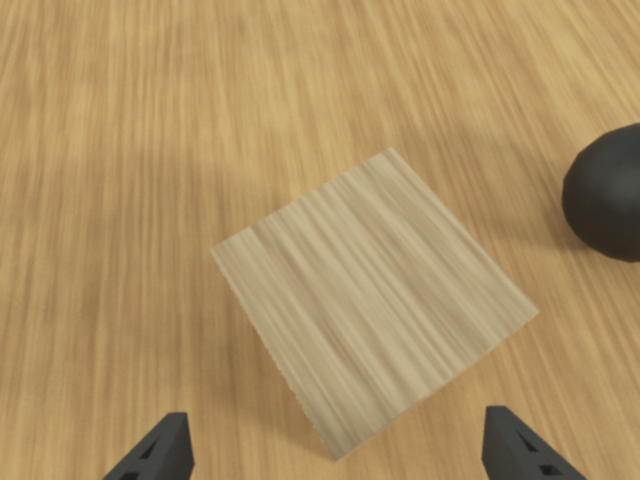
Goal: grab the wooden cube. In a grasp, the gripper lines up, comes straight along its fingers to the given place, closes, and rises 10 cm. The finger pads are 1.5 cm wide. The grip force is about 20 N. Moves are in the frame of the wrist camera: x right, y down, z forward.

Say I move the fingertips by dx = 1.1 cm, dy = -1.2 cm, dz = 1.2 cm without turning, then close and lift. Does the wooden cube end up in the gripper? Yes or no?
No

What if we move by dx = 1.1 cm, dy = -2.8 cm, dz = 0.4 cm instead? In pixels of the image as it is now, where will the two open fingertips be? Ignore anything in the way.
(239, 314) and (521, 307)

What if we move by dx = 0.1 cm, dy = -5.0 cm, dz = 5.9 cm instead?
(239, 228) and (426, 223)

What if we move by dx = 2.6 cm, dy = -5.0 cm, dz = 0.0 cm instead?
(303, 220) and (597, 211)

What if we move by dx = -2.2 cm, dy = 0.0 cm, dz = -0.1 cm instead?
(91, 440) and (385, 435)
